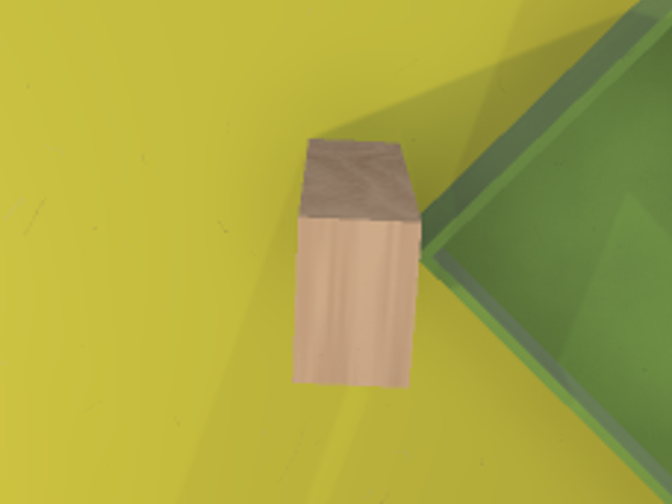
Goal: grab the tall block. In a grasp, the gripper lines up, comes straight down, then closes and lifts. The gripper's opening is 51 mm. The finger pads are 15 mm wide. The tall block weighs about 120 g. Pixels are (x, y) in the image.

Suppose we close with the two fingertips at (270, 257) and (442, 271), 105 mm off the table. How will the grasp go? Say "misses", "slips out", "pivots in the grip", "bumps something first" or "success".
success
